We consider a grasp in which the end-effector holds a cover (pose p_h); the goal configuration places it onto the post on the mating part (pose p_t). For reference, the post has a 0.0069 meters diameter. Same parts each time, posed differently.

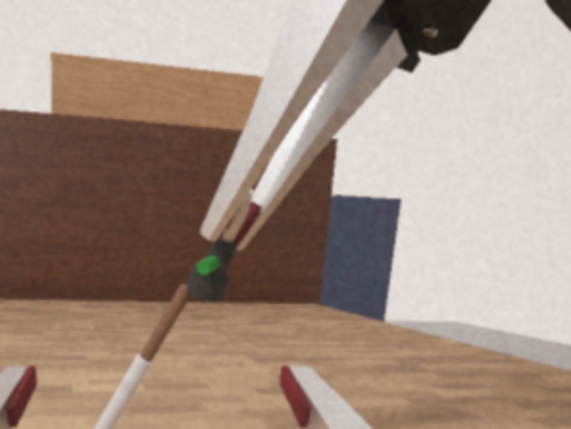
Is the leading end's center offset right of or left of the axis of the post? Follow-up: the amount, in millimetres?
Right, 7 mm
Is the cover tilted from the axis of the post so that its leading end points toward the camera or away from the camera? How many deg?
Away, 14°
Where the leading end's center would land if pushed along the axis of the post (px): [199, 298]
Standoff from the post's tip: 4 mm

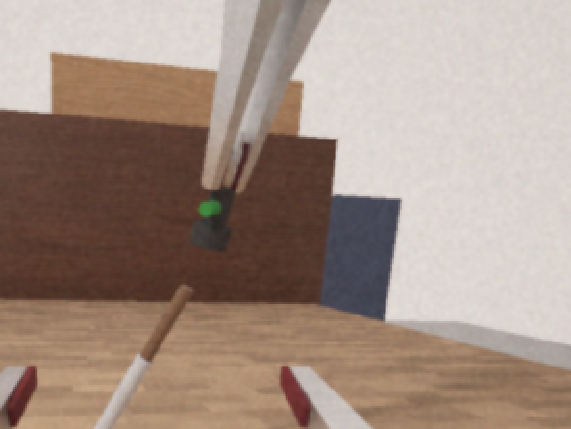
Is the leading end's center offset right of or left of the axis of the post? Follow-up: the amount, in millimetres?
Left, 2 mm
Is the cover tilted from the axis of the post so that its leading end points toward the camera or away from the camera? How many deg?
Away, 4°
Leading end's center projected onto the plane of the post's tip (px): [184, 284]
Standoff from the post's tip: 21 mm

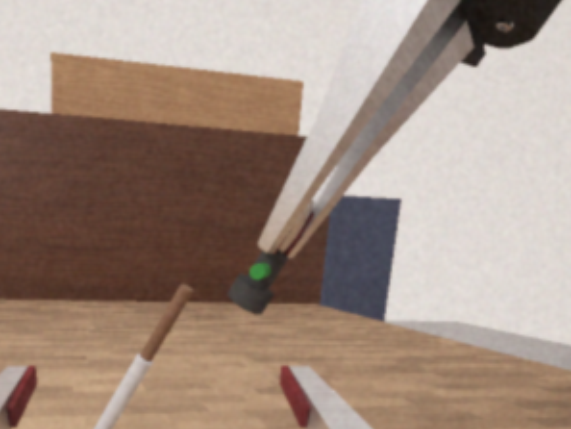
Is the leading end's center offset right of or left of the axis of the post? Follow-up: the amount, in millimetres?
Right, 26 mm
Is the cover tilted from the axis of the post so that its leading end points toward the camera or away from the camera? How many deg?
Away, 2°
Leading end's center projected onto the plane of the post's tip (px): [230, 324]
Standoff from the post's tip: 11 mm

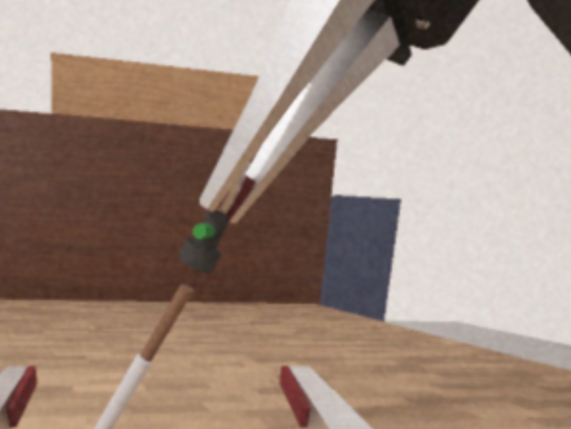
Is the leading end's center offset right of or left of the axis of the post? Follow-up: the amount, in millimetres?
Left, 2 mm
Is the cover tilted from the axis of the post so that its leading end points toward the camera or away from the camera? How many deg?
Away, 2°
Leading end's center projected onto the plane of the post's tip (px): [183, 284]
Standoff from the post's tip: 11 mm

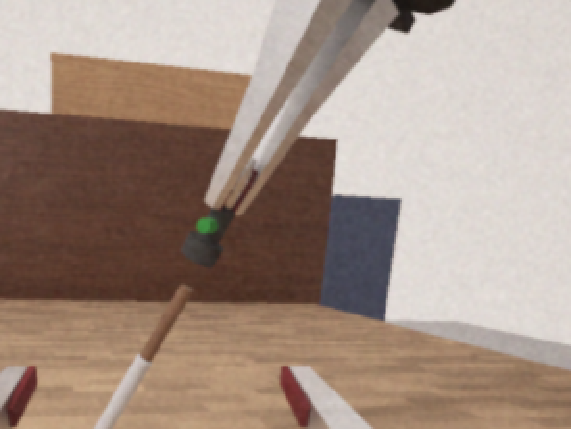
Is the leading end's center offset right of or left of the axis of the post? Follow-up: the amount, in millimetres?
Left, 3 mm
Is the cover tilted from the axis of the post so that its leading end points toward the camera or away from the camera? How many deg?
Away, 3°
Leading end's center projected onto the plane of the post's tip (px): [182, 283]
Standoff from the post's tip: 14 mm
